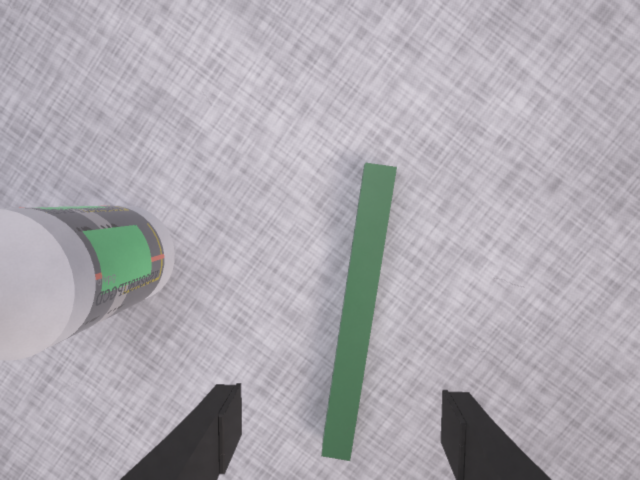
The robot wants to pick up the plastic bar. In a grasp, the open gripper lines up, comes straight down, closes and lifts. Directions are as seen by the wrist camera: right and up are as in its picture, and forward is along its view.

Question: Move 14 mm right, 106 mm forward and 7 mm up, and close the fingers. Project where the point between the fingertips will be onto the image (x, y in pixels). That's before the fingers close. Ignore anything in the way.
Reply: (355, 321)

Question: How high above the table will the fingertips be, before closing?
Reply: 17 mm

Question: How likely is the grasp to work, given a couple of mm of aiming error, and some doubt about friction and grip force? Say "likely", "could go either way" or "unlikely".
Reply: could go either way

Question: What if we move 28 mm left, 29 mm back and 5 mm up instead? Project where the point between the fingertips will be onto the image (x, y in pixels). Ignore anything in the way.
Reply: (232, 440)

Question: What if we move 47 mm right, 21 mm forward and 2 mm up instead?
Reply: (465, 380)

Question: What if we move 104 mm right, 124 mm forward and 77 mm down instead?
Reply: (498, 453)

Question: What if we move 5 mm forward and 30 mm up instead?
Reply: (339, 312)

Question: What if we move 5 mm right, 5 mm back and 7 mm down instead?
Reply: (359, 440)

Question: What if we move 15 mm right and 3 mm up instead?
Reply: (389, 402)

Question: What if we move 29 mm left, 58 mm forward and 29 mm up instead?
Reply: (269, 294)

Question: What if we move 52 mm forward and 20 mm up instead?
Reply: (334, 316)
